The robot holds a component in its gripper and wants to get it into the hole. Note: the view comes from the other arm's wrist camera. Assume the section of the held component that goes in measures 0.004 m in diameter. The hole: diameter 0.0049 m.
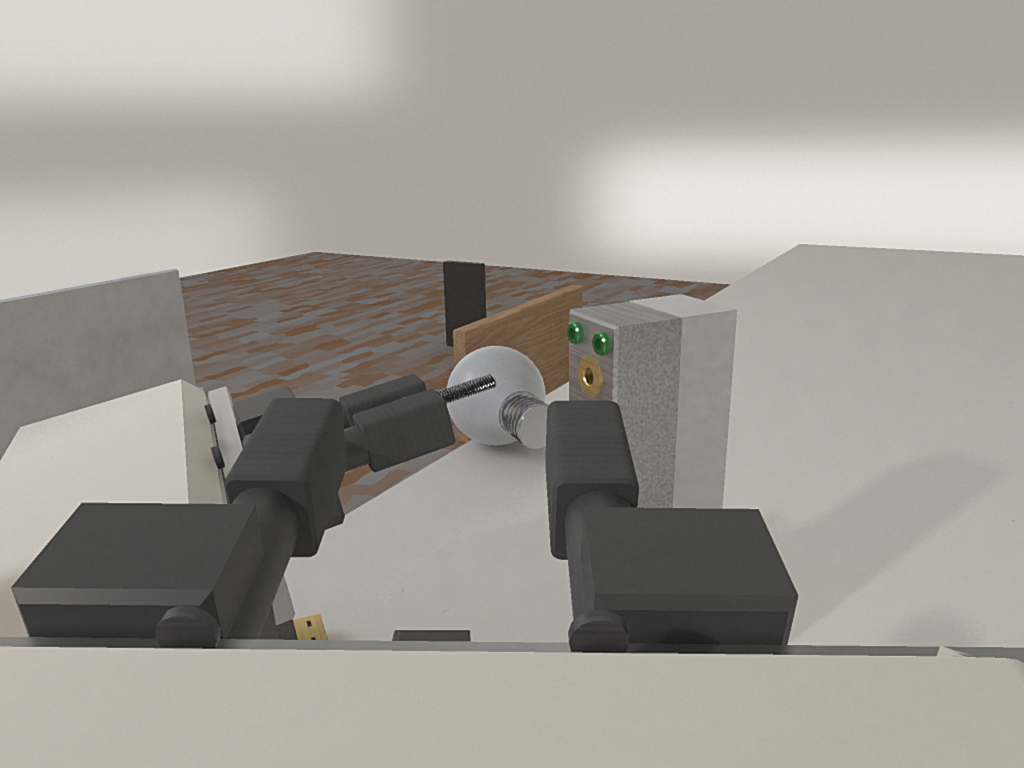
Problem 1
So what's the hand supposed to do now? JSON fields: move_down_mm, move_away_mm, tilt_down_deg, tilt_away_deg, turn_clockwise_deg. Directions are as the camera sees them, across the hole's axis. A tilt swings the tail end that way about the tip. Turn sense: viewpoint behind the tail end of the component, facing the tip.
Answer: {"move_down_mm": 3.1, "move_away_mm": 1.1, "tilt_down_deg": -9, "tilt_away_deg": -6, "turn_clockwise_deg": 0}
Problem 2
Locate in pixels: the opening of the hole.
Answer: (588, 376)
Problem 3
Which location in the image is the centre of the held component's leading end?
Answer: (493, 380)
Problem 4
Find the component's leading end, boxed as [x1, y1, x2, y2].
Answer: [490, 373, 496, 387]
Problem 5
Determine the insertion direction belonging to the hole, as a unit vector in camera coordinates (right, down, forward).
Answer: [0.90, -0.15, 0.41]
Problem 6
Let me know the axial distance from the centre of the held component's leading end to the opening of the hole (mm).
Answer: 28
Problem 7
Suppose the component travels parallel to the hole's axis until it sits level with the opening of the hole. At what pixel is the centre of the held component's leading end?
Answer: (588, 364)
